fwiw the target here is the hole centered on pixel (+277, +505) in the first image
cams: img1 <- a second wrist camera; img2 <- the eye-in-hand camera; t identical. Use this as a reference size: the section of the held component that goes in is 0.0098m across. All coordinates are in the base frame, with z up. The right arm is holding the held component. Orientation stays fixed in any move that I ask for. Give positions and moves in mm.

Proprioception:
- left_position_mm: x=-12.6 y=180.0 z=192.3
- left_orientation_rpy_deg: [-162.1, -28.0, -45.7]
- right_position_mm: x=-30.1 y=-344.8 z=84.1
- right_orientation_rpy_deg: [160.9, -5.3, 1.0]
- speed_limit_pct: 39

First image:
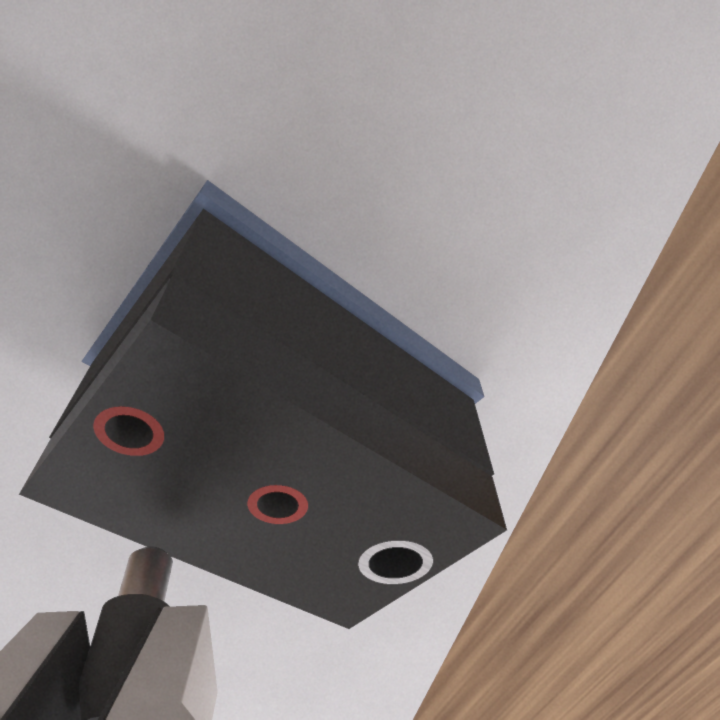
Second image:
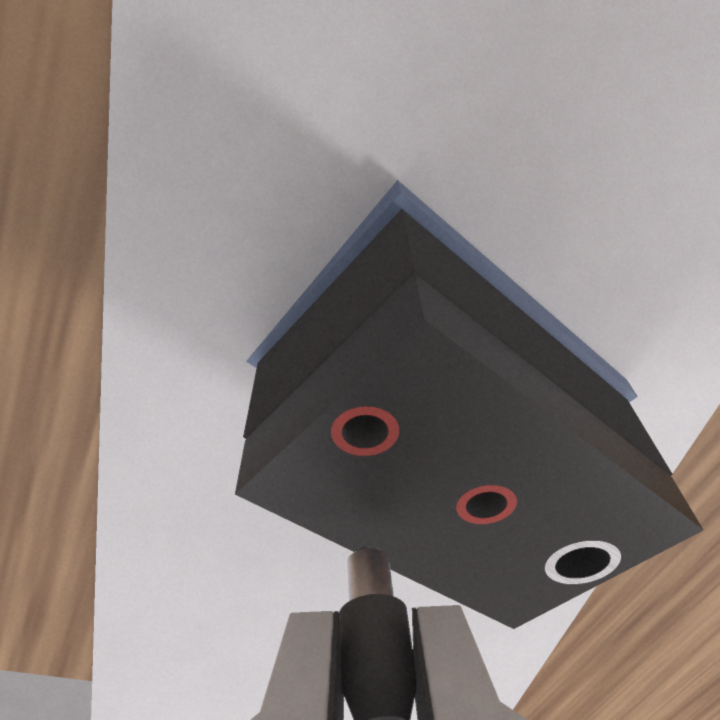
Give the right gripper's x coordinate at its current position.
-30.1

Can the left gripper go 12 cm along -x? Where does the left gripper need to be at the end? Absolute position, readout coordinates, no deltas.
x=-132.6 y=180.0 z=192.3
